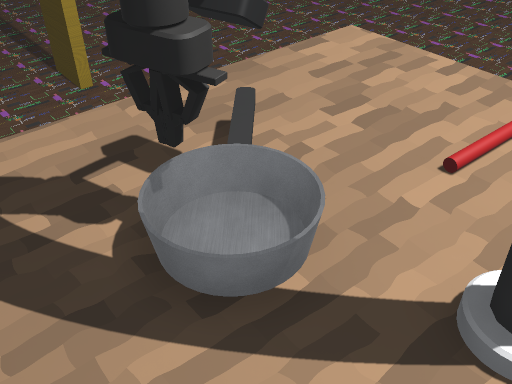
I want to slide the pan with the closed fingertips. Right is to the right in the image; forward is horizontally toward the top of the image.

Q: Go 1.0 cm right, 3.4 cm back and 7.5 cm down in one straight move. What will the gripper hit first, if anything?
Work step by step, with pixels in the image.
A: Path of the gripper's tip: [171, 141] to [186, 232]
Height above the table: 7.0 cm to -0.4 cm
After 2.4 cm, a finger hits the pan at [172, 161].
Answer: The pan
